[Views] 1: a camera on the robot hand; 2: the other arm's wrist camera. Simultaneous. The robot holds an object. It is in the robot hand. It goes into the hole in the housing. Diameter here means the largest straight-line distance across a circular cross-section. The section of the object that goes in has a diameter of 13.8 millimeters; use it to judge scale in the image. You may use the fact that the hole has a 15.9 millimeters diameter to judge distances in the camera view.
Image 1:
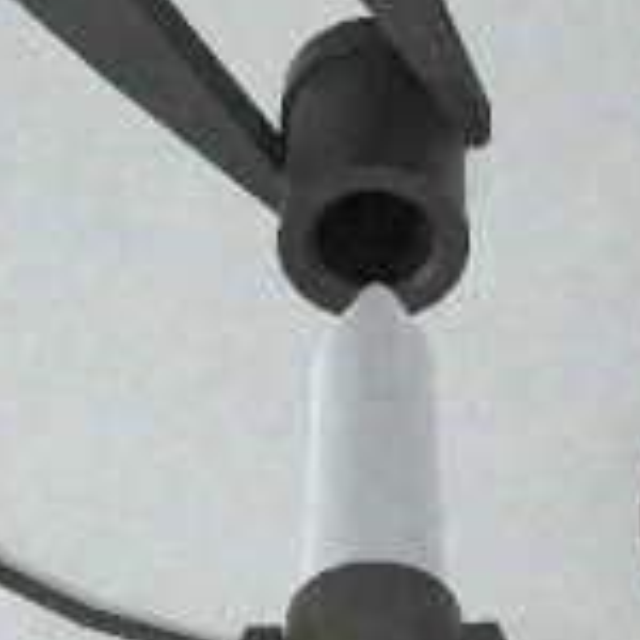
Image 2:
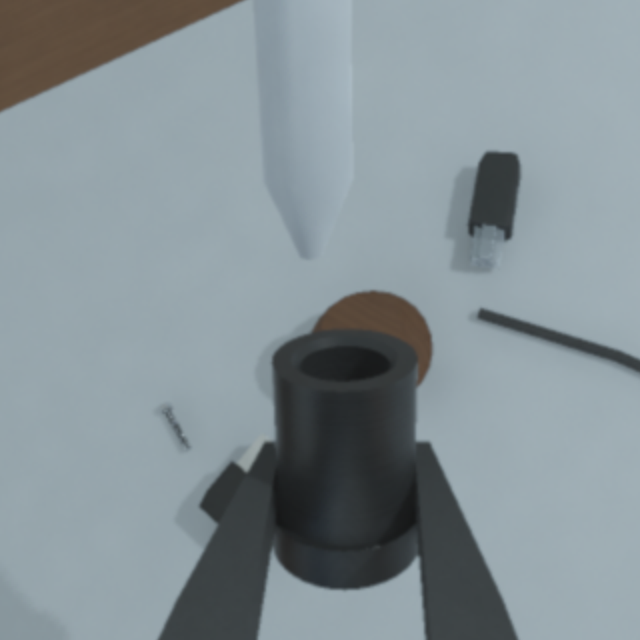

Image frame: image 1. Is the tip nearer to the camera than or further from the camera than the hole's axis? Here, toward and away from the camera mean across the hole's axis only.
nearer
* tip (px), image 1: (376, 295)
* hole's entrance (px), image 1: (373, 247)
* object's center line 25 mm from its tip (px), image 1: (375, 438)
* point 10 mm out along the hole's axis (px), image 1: (372, 293)
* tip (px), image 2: (310, 256)
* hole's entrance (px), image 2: (344, 357)
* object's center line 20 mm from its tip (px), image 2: (306, 128)
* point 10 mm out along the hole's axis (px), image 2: (344, 303)
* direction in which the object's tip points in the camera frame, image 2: [0.01, 0.95, 0.32]
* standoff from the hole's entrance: 2.03 cm
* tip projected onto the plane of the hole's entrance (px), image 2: (313, 371)
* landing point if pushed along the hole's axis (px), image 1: (378, 199)
